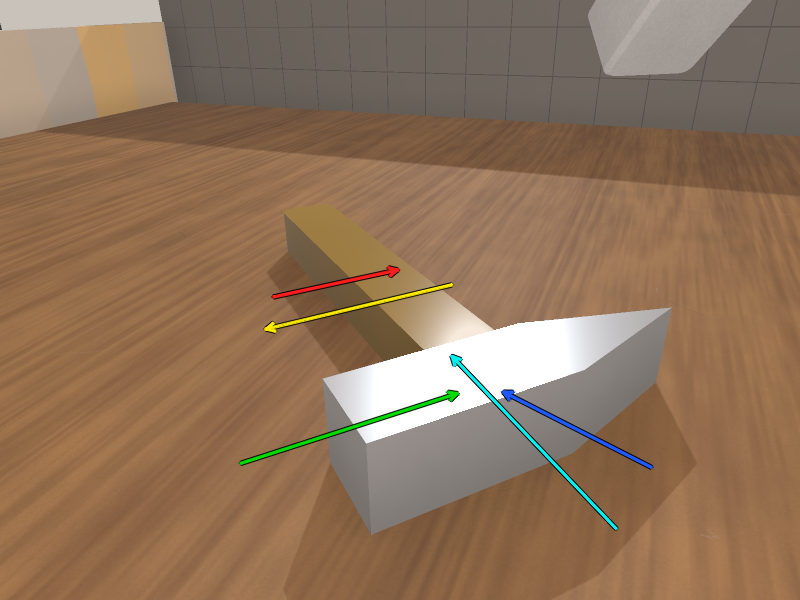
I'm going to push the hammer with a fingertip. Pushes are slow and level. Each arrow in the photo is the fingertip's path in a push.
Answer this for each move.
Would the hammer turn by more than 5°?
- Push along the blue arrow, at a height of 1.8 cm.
No
